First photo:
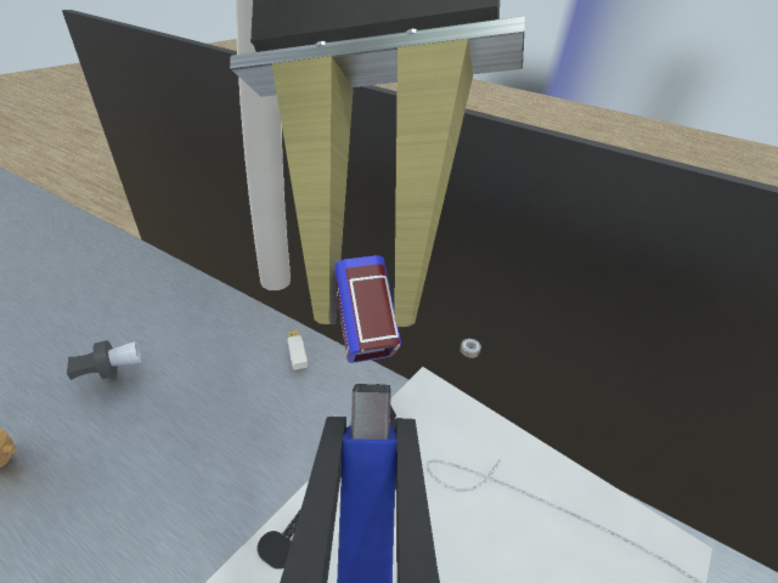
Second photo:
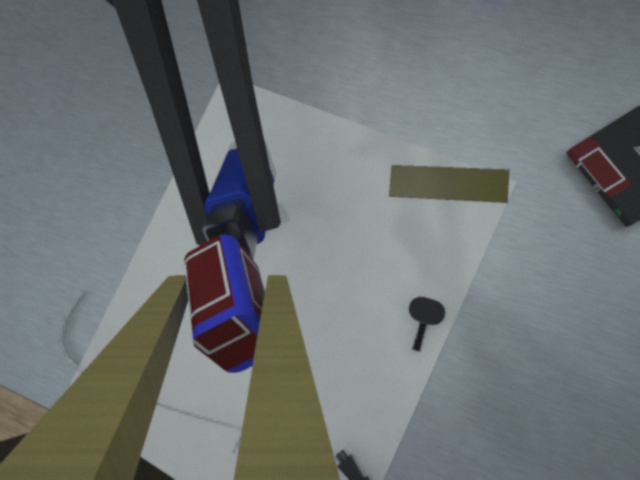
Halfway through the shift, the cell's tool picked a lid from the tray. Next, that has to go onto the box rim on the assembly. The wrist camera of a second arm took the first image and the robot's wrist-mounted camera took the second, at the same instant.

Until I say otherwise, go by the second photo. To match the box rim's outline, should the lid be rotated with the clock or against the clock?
with
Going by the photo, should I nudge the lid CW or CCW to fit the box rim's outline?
Nudge it 9° CW.
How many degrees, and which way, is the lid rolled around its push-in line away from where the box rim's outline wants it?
9° counterclockwise.
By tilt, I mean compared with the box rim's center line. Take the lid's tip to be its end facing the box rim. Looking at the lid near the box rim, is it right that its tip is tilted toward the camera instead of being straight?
Yes
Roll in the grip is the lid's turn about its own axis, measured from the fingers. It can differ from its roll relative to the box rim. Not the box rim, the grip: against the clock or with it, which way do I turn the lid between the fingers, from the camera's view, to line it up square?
with
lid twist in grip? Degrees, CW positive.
-23°
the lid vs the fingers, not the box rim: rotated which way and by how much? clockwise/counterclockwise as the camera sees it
counterclockwise, 23°
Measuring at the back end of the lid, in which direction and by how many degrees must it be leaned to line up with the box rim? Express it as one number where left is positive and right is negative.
+18°
